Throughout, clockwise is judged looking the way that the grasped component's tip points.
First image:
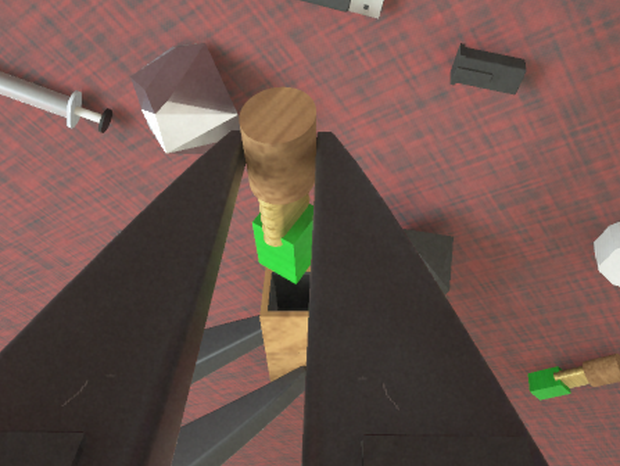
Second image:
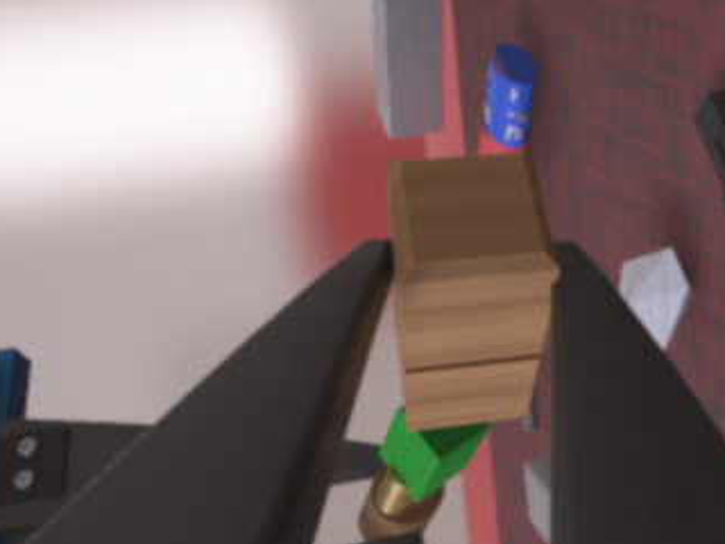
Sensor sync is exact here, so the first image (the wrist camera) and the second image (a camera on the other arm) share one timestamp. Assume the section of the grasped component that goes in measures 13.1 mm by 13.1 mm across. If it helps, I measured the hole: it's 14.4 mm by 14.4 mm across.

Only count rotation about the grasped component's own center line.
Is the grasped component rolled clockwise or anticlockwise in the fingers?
clockwise
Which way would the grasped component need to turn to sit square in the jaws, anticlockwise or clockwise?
anticlockwise
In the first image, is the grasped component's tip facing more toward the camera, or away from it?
away
